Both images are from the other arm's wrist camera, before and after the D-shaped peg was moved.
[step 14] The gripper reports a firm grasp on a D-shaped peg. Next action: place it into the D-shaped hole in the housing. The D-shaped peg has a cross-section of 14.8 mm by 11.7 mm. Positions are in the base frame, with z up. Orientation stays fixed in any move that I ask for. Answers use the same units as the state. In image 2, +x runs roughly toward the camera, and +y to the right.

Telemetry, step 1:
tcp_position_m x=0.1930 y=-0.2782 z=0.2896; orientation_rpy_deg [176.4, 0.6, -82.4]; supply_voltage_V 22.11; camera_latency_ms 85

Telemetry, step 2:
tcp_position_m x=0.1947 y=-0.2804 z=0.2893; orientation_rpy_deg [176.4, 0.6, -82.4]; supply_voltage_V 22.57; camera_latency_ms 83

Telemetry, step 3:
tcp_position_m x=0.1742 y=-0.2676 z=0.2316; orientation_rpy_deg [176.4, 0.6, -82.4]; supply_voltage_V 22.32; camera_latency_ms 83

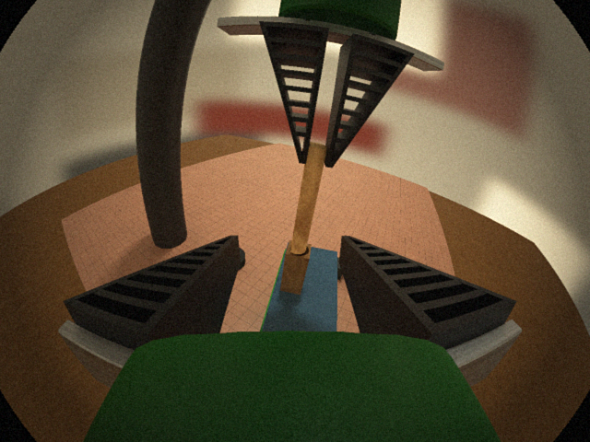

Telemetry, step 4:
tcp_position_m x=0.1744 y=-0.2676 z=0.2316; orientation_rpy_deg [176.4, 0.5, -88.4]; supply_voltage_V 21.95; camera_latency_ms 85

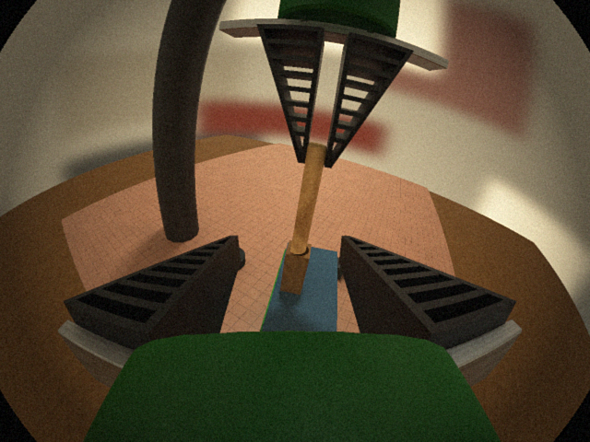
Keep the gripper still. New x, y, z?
x=0.1744 y=-0.2676 z=0.2316
